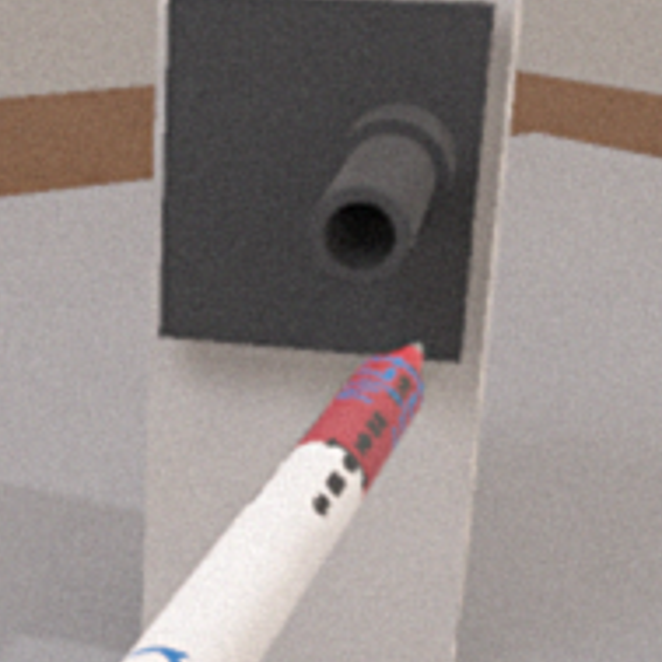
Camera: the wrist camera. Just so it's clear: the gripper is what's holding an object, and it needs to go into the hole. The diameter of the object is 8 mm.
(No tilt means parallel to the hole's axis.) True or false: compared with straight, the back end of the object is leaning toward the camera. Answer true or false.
false
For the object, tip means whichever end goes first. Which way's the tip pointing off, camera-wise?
Toward the camera.
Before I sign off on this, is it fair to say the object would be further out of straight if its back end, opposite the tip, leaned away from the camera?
Yes
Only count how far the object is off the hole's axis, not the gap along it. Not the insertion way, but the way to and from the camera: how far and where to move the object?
8 mm closer to the camera
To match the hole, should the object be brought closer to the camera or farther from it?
Closer
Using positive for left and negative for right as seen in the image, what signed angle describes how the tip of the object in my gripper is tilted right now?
-6.1°
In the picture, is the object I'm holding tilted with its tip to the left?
No
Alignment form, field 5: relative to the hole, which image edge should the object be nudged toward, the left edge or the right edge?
Left edge
